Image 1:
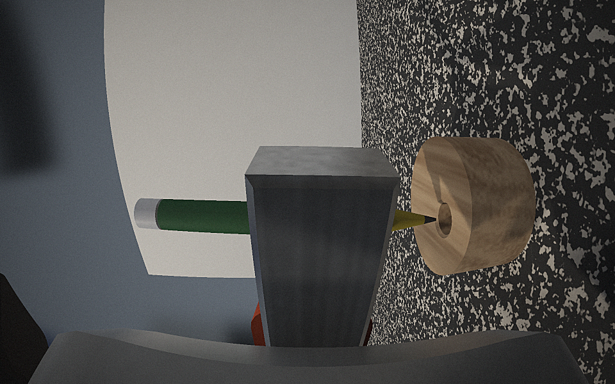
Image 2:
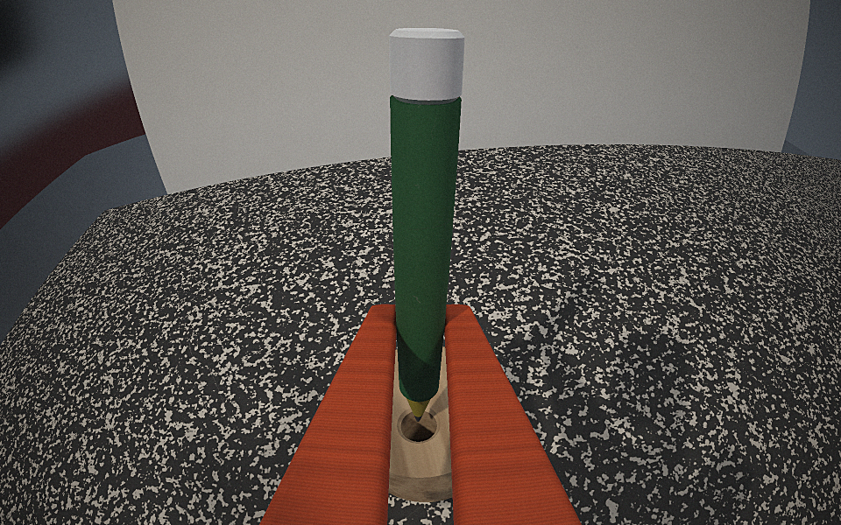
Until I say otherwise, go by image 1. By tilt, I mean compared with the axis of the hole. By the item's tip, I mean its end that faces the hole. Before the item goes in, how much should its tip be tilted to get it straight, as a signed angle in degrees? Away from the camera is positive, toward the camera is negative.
-3°
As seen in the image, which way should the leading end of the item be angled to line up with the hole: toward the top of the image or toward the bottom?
top
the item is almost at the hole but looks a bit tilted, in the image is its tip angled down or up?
its tip is angled down.
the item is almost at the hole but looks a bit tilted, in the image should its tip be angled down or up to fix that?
its tip should be angled up.
